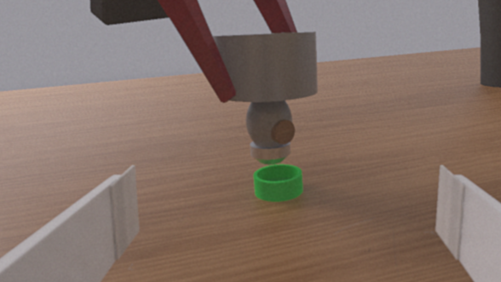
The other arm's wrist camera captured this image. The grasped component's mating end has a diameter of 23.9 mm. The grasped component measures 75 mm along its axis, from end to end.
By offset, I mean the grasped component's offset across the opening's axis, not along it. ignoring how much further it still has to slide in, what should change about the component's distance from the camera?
make it closer
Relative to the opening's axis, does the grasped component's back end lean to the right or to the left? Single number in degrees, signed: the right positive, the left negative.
1
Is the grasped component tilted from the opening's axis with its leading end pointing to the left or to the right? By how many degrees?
left, 1°
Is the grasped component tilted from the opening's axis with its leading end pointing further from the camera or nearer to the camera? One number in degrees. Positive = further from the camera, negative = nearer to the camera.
-2
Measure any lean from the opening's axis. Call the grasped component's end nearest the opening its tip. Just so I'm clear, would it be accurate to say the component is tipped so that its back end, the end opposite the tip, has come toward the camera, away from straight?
No
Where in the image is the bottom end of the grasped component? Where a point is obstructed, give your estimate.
(271, 160)
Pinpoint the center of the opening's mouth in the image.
(277, 172)
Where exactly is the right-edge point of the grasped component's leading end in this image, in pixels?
(282, 160)
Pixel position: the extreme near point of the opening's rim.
(278, 181)
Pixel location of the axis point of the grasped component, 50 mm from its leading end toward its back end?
(267, 77)
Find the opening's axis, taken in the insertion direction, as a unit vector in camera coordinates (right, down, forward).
[0.06, 0.98, 0.19]
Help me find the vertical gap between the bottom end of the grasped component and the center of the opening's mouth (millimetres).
6 mm
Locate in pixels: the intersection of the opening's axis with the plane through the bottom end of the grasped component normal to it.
(277, 162)
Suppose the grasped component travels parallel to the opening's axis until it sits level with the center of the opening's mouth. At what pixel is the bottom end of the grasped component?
(271, 171)
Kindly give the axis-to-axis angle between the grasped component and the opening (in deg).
2°
